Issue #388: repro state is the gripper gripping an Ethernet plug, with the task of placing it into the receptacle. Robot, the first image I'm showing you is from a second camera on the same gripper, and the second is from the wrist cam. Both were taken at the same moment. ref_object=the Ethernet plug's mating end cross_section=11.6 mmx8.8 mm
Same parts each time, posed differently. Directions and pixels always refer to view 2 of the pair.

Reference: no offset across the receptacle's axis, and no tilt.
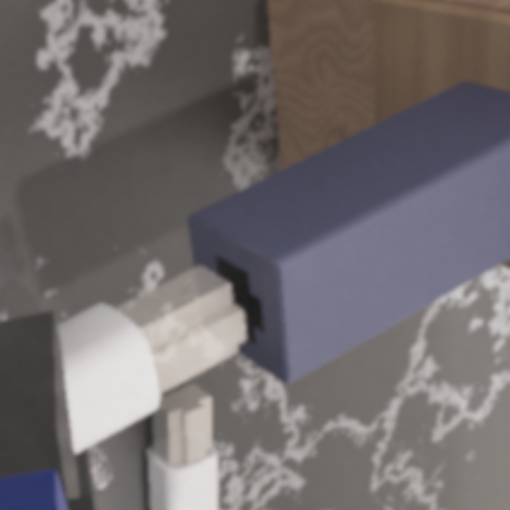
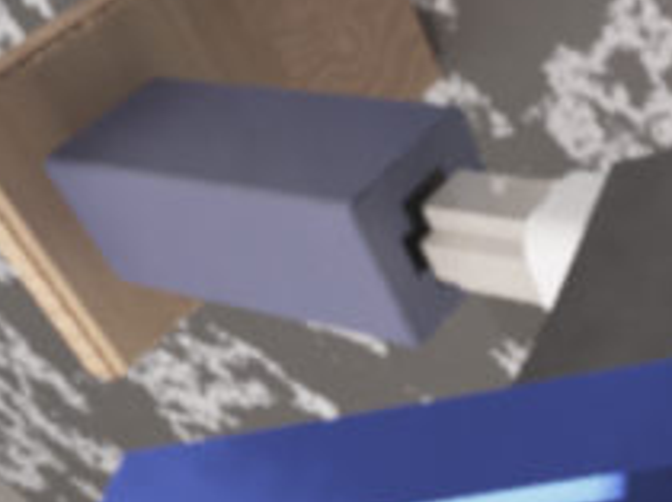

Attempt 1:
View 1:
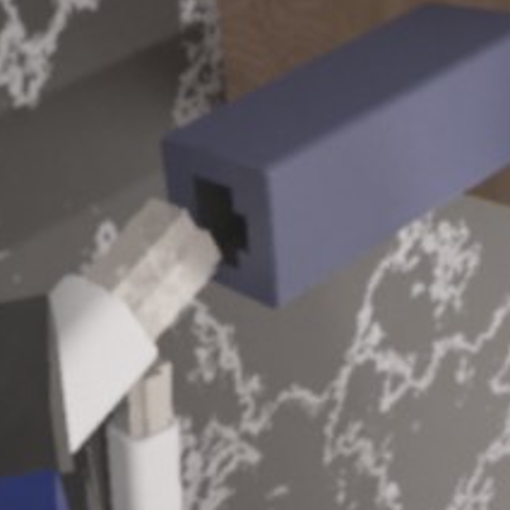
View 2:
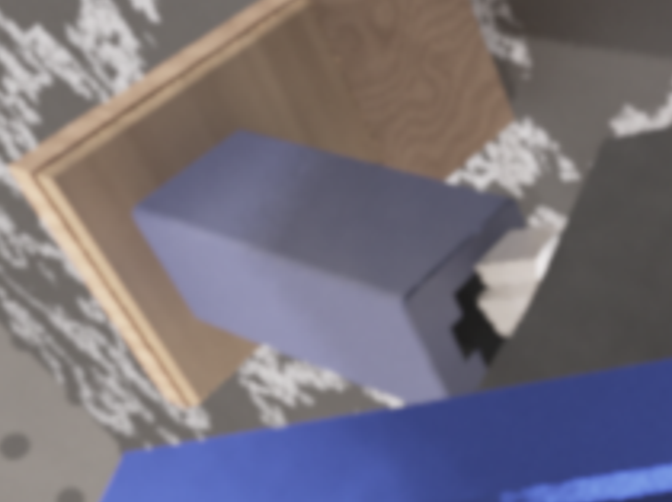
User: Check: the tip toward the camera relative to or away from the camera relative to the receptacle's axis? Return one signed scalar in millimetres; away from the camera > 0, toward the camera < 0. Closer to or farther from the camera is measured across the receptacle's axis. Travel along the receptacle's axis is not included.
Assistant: 1
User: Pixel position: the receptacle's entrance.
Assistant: [489, 312]
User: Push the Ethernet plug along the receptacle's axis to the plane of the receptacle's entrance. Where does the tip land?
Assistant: [505, 283]

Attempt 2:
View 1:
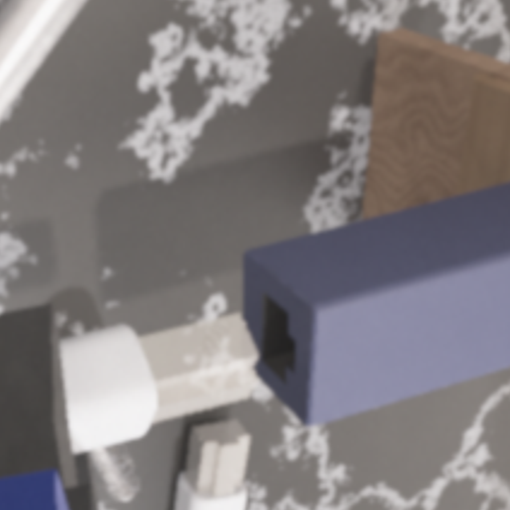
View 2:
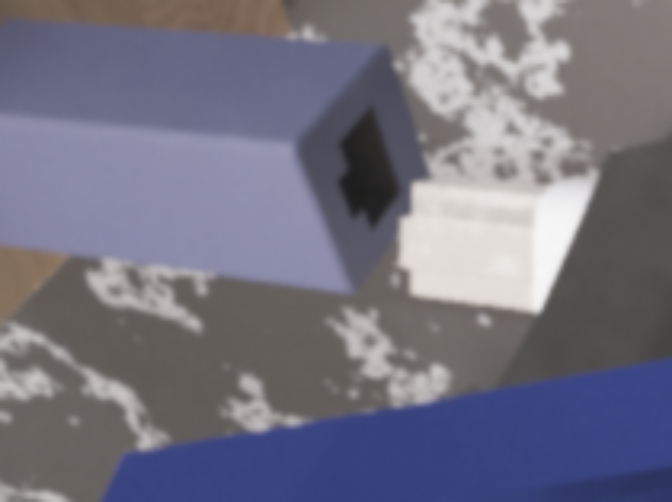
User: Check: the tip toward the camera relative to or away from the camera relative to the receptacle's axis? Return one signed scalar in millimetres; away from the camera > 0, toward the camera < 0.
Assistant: -2
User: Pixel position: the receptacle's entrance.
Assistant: [371, 168]
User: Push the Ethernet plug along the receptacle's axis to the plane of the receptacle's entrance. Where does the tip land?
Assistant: [354, 225]

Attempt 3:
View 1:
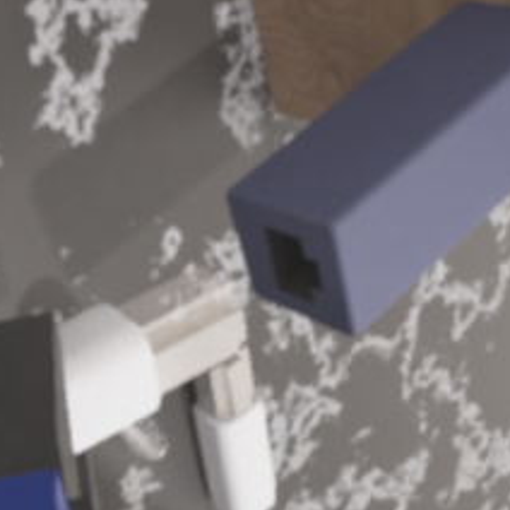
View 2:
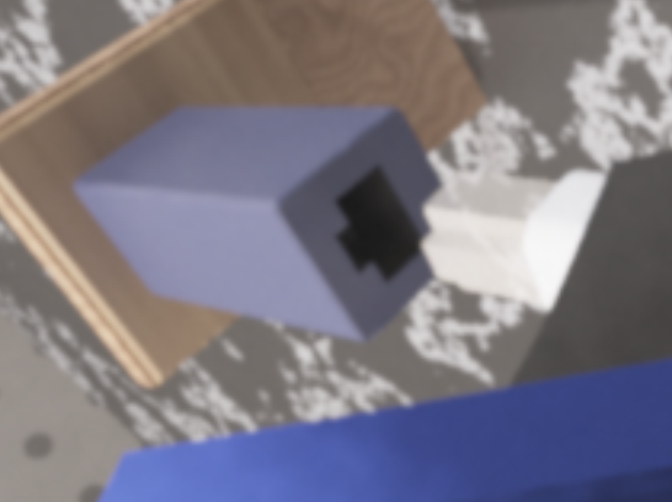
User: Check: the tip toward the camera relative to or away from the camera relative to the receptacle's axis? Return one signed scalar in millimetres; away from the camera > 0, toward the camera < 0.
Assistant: 2
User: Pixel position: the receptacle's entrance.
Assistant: [382, 224]
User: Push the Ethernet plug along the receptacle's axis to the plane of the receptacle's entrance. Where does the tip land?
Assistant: [394, 222]
